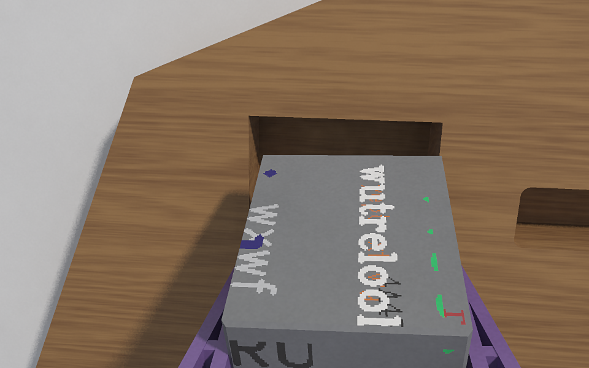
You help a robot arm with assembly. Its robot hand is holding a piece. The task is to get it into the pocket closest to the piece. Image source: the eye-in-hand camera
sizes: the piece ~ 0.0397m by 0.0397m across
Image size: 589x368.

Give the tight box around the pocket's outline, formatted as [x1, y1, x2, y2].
[248, 115, 442, 296]
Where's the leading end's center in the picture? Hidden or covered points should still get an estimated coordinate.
(351, 221)
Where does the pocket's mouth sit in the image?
(340, 209)
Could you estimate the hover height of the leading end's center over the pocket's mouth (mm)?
8.4 mm
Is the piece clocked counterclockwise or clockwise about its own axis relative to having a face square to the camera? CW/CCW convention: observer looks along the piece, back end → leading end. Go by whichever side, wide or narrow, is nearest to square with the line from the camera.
Counterclockwise
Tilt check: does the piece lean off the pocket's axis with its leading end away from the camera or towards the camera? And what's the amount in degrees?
Towards, 18°
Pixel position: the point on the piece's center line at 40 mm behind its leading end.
(346, 356)
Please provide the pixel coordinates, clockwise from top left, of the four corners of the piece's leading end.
(267, 155), (437, 156), (425, 278), (279, 274)
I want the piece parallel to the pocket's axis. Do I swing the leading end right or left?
Left
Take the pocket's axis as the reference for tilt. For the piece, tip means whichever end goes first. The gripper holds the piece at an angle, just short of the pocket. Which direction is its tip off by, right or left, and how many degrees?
Right, 2 degrees
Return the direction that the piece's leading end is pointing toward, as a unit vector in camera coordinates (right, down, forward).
[0.10, -0.60, 0.80]
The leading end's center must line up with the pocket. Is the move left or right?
Left
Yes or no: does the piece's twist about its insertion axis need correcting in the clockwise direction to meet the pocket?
Yes
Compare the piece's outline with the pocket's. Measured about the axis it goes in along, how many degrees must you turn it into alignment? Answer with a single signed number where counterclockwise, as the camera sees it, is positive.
-3 degrees
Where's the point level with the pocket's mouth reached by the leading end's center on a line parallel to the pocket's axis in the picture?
(350, 209)
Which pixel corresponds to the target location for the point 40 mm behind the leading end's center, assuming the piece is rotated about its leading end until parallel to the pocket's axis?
(353, 304)
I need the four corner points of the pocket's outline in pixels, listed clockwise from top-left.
(248, 115), (442, 122), (425, 296), (249, 286)
